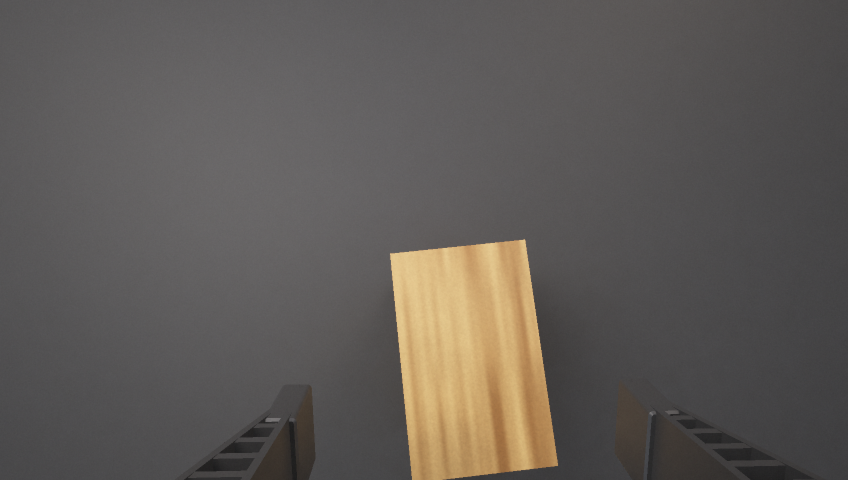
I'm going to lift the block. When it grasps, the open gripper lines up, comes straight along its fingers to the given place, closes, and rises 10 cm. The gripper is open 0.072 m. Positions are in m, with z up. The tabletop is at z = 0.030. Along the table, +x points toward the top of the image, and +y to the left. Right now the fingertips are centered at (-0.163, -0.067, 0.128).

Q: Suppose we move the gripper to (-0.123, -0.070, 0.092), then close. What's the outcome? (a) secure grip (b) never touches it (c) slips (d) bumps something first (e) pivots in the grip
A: a
